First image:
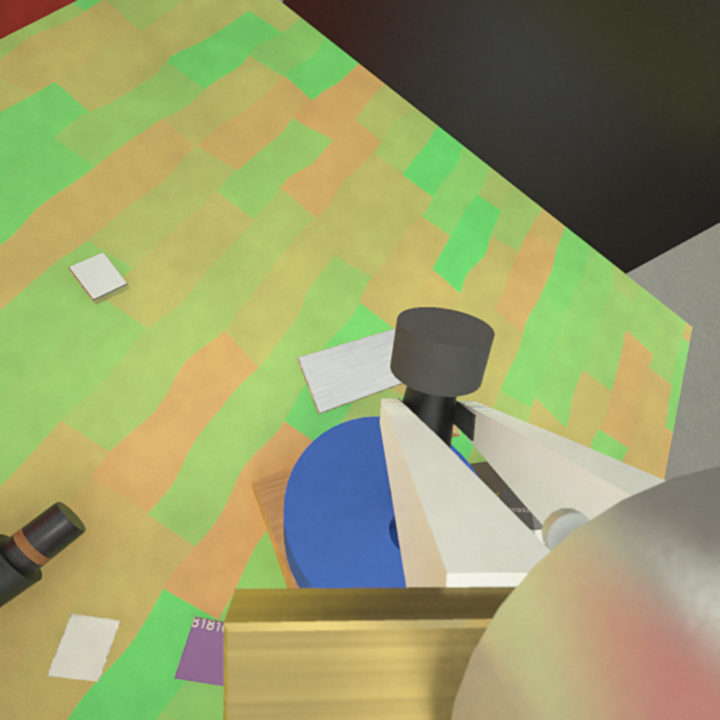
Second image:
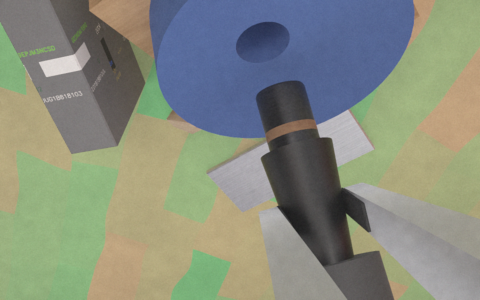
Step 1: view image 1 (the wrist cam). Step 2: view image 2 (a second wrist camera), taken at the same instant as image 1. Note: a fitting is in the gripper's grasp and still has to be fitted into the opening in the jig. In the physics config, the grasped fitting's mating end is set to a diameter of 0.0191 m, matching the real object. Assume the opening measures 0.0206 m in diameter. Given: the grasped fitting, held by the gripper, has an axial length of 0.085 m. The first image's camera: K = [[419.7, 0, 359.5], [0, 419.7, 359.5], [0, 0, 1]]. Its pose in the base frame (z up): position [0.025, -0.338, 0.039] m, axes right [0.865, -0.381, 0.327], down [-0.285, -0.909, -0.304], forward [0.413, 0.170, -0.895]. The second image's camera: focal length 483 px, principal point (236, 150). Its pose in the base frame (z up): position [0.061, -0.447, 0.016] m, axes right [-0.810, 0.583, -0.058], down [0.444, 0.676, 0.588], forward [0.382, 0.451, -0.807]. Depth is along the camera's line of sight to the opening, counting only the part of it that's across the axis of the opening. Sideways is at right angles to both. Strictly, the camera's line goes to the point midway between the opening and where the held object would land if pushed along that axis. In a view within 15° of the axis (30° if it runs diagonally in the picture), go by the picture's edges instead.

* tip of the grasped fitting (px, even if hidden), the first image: (409, 494)
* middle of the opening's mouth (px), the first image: (410, 531)
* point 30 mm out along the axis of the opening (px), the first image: (426, 505)
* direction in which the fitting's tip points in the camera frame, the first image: [-0.10, 0.88, 0.46]
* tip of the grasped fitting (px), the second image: (279, 90)
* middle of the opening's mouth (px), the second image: (262, 43)
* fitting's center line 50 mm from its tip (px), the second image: (316, 220)
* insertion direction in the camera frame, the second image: [-0.20, -0.82, 0.54]
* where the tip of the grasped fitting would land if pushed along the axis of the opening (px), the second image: (270, 63)
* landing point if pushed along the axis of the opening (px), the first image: (403, 506)
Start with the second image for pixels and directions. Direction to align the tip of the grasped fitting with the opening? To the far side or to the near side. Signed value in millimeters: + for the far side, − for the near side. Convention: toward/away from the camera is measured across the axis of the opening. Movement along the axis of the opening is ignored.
-11.9
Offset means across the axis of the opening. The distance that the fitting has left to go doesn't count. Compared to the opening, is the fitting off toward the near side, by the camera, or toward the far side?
Toward the far side, 11.9 mm.
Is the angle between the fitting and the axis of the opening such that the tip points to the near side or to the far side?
near side
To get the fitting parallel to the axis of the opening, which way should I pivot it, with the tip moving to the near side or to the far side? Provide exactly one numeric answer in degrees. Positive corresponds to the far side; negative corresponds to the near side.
20.2
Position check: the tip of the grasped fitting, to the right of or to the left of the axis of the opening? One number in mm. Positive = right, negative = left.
0.4
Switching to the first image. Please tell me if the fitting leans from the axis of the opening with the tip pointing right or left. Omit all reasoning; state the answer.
right
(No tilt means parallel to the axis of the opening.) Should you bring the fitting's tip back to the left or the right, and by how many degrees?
The left, 12.1°
